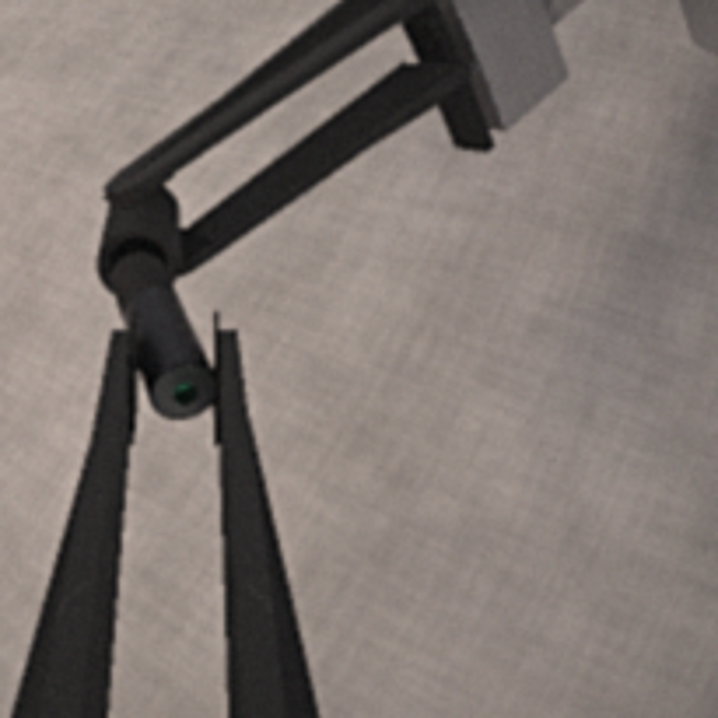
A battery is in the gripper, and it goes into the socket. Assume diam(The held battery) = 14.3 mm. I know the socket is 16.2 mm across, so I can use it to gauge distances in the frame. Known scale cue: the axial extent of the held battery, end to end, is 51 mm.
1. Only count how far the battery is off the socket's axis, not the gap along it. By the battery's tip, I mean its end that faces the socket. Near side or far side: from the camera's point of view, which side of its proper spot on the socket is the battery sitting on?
Near side
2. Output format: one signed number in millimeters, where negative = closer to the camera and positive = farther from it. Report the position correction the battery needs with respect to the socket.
3.6
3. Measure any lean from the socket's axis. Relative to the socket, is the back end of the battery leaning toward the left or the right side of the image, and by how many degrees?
Toward the right side, 13 degrees
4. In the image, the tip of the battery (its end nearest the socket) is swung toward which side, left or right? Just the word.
left
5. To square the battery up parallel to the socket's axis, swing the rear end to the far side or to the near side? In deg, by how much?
2 deg to the far side
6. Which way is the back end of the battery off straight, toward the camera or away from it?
Toward the camera, by 2°.
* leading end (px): (138, 277)
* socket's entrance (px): (137, 266)
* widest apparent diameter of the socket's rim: 61 px
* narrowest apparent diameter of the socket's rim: 54 px
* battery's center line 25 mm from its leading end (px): (158, 328)
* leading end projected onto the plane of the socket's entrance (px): (140, 255)
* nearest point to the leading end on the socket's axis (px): (134, 290)
